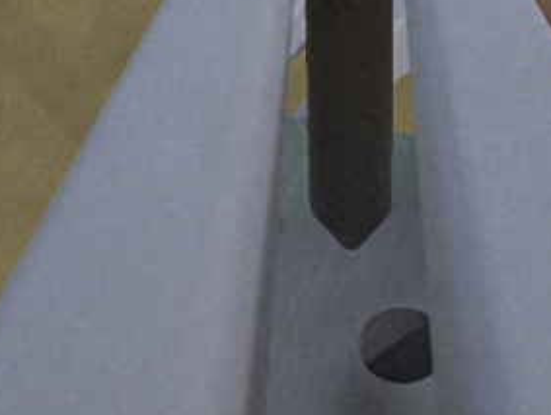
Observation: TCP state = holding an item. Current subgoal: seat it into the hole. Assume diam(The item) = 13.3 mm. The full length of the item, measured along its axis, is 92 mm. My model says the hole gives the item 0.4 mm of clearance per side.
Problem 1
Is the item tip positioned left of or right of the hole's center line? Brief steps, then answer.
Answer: Tip at (351, 241), hole at (402, 344)
Gap along the axis ≈ 12.8 mm
Pushed straight in, it lands at (356, 306)
Its miss has a component of 42.6 px left
Scale that way ≈ 6.21 px/mm
Offset = 42.6 / 6.21 = 6.9 mm
So: Left

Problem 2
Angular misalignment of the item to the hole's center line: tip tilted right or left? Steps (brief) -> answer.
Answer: Tip at (351, 241)
30 mm back along its center line: (349, 82)
If it were straight, that would be at (337, 79)
The difference has a component of 12.2 px right
At about 6.49 px/mm, that's 12.2 / 6.49 = 1.9 mm
Its back end leans asin(1.9 / 30) = 4° that way, so its tip points left
So: Left

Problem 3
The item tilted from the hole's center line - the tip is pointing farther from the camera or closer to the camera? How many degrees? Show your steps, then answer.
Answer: Tip at (351, 241)
30 mm back along its center line: (349, 82)
If it were straight, that would be at (337, 79)
The difference has a component of 3.6 px closer to the camera
At about 3.99 px/mm, that's 3.6 / 3.99 = 0.9 mm
Its back end leans asin(0.9 / 30) = 2° that way, so its tip points farther from the camera
So: Farther, 2°

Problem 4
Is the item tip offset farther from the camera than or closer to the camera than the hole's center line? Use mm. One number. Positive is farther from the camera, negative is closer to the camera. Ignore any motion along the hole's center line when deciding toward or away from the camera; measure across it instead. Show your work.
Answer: Tip at (351, 241), hole at (402, 344)
Gap along the axis ≈ 12.8 mm
Pushed straight in, it lands at (356, 306)
Its miss has a component of 40.7 px farther from the camera
Scale that way ≈ 5.2 px/mm
Offset = 40.7 / 5.2 = 7.8 mm
So: 7.8

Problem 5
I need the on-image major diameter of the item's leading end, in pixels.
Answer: 23 px

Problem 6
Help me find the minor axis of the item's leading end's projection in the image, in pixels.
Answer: 18 px

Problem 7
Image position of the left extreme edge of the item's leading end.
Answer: (339, 241)

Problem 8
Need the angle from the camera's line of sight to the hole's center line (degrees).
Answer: 43°
